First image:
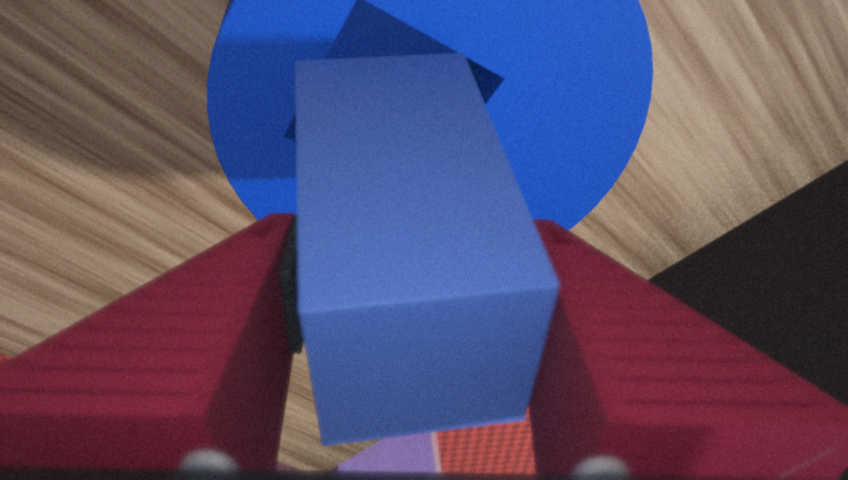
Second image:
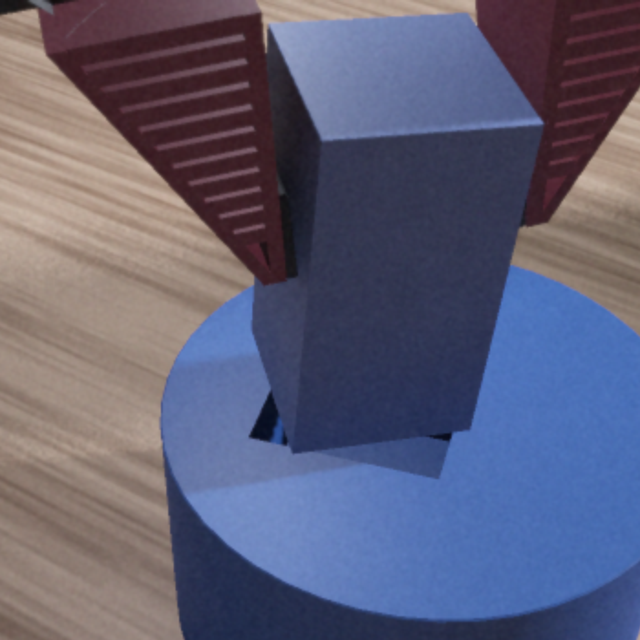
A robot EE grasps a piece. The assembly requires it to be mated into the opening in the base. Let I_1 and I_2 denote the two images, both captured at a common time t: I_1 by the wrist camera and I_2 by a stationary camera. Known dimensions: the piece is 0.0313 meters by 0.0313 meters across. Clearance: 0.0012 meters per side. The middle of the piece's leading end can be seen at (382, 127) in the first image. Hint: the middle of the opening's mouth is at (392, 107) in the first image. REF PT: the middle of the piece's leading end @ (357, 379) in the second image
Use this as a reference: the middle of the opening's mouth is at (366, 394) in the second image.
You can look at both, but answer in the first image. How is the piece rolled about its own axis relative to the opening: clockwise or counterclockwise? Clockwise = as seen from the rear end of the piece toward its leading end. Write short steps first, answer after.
Across its leading end, its midline runs from (304, 132) to (458, 123)
Matched to the opening, that would run from (311, 96) to (445, 155)
So it's rolled about 31° counterclockwise
Final answer: counterclockwise
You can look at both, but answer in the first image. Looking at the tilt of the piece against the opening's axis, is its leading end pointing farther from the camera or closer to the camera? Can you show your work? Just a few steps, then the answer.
If it were straight, the piece would be seen about 32° from end-on
It's seen about 34° from end-on
Its rear end leans 34 - 32 = 2° farther from the camera, so its leading end points closer to the camera
Final answer: closer
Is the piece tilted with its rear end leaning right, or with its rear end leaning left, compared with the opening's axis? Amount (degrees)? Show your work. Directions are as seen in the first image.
Leading end at (382, 127)
50 mm back along its center line: (418, 318)
If it were straight, that would be at (400, 312)
The difference has a component of 16.5 px right
At about 6.87 px/mm, that's 16.5 / 6.87 = 2.4 mm
Its rear end leans asin(2.4 / 50) = 3° that way, so its leading end points left
Final answer: right, 3 degrees
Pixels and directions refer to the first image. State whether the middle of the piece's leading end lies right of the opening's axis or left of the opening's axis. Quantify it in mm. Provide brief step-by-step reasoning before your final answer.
Leading end at (382, 127), opening at (392, 107)
Gap along the axis ≈ 5.4 mm
Pushed straight in, it lands at (381, 114)
Its miss has a component of 11.9 px left
Scale that way ≈ 4.79 px/mm
Offset = 11.9 / 4.79 = 2.5 mm
Final answer: left, 2.5 mm
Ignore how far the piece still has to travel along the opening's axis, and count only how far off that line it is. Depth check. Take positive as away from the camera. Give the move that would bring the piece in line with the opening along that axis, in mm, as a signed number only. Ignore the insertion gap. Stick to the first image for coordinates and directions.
-1.2
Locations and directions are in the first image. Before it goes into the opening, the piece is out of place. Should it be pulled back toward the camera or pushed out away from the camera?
Pulled back
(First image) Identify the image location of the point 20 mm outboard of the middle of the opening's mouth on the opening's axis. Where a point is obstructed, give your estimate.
(399, 163)
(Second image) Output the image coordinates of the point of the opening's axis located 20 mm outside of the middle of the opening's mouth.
(372, 307)
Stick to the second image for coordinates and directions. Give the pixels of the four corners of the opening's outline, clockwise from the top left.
(303, 318), (476, 353), (439, 479), (248, 437)
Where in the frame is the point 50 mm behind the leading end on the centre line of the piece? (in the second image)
(392, 132)
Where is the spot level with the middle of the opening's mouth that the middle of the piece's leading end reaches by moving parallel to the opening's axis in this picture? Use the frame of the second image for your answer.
(356, 401)
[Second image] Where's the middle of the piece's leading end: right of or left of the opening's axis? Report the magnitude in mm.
left, 1.8 mm
